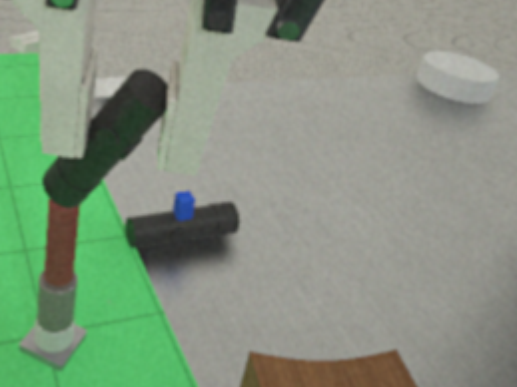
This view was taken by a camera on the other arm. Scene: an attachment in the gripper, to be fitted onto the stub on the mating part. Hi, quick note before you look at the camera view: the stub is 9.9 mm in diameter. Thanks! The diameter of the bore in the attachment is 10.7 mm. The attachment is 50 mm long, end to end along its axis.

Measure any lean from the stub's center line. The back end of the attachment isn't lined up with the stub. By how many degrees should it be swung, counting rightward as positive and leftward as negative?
-23°
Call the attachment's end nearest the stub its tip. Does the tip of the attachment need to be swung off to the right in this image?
Yes.
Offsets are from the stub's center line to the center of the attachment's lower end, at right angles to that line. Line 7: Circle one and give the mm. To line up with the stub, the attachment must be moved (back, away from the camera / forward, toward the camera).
Back, away from the camera, 2 mm
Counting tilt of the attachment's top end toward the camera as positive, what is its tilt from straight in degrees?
20°
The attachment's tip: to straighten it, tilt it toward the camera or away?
Toward, by 20°.
